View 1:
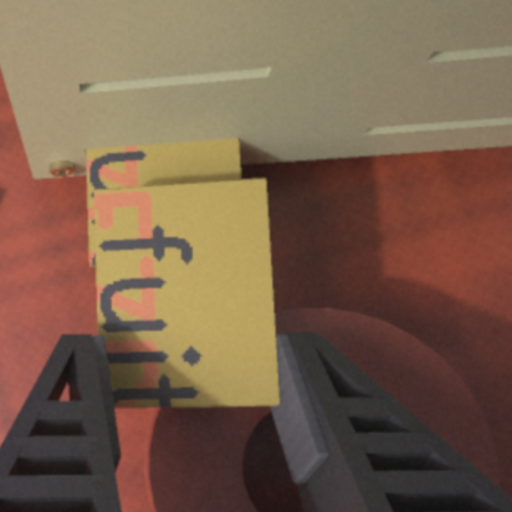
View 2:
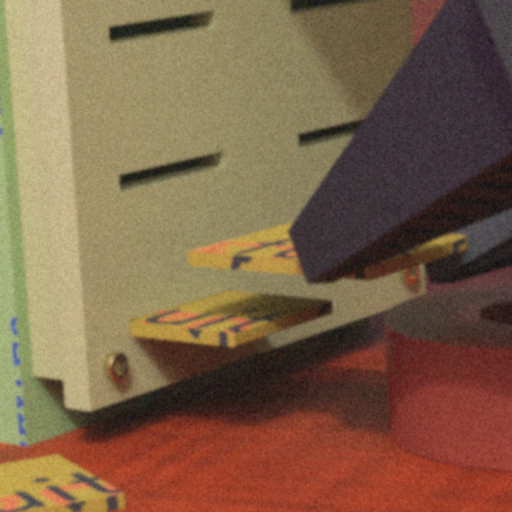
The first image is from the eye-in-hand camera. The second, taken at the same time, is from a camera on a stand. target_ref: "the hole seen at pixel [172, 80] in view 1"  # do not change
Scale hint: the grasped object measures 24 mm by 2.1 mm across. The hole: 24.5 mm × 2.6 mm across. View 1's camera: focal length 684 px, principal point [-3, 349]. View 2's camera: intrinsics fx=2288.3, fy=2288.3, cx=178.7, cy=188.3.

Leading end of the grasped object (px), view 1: [177, 186]
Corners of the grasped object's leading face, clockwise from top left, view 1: [93, 189], [265, 177], [262, 183], [94, 193]
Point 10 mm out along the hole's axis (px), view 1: [175, 152]
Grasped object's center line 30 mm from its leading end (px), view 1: [186, 392]
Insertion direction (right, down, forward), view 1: [-0.01, -0.99, 0.12]
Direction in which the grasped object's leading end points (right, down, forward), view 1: [-0.01, -0.99, 0.12]
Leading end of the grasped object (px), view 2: [238, 243]
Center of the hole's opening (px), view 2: [173, 171]
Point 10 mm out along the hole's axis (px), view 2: [225, 173]
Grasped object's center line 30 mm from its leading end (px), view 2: [408, 256]
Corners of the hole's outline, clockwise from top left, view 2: [118, 174], [223, 150], [224, 167], [120, 192]
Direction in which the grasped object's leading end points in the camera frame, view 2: [-0.77, -0.04, 0.64]
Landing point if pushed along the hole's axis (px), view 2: [182, 239]
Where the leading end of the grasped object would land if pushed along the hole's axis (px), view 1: [174, 115]
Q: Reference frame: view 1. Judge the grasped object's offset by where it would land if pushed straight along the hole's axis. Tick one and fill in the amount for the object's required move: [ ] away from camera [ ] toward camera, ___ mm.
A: Toward camera, 11 mm
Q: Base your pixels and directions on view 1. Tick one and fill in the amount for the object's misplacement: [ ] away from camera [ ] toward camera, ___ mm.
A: Away from camera, 11 mm
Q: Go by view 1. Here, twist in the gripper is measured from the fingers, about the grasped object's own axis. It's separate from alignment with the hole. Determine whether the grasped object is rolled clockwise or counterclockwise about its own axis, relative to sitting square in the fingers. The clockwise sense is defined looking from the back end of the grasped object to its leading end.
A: Counterclockwise
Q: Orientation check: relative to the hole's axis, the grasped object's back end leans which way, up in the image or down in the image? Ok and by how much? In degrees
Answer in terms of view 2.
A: 0°
